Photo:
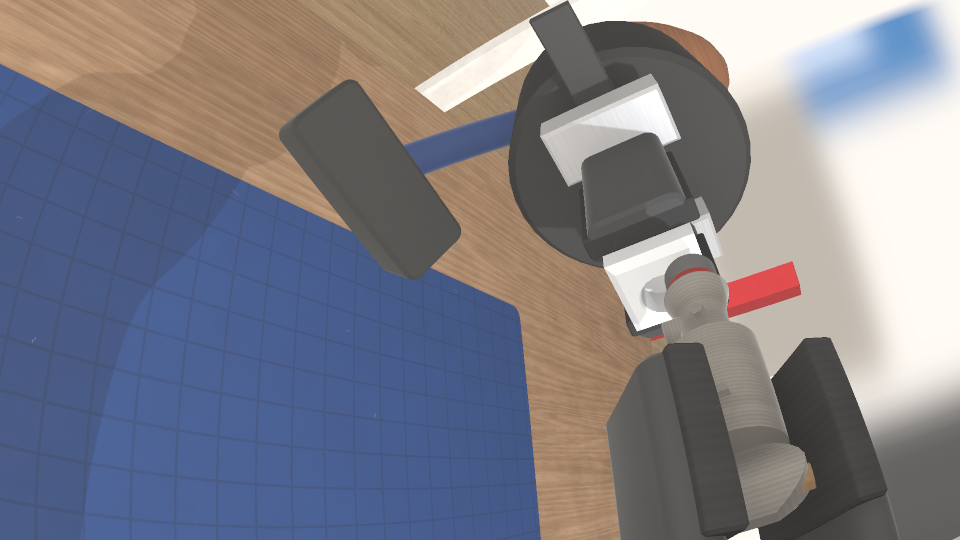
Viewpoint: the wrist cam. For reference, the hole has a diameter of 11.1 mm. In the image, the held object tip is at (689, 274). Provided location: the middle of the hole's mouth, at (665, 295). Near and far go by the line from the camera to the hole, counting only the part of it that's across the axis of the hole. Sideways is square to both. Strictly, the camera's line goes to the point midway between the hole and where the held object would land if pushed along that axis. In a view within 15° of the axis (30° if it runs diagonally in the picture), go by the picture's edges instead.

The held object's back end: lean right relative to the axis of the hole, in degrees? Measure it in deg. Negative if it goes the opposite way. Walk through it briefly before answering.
Tip at (689, 274)
50 mm back along its center line: (745, 497)
If it were straight, that would be at (745, 497)
The difference has a component of 0.0 px left
At about 7.11 px/mm, that's 0.0 / 7.11 = 0.0 mm
Its back end leans asin(0.0 / 50) = 0° that way
Answer: 0
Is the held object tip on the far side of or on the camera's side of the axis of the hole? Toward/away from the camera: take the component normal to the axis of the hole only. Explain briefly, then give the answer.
Tip at (689, 274), hole at (665, 295)
Gap along the axis ≈ 6.5 mm
Pushed straight in, it lands at (683, 255)
Its miss has a component of 33.1 px towards the camera
Scale that way ≈ 3.49 px/mm
Offset = 33.1 / 3.49 = 9.5 mm
Answer: Camera's side
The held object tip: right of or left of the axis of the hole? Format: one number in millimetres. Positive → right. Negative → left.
6.3
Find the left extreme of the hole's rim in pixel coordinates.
(642, 301)
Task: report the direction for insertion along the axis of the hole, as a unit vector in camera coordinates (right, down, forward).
[0.13, -0.61, 0.79]
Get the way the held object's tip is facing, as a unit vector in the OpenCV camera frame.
[0.13, -0.61, 0.79]
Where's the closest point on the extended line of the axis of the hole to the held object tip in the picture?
(669, 314)
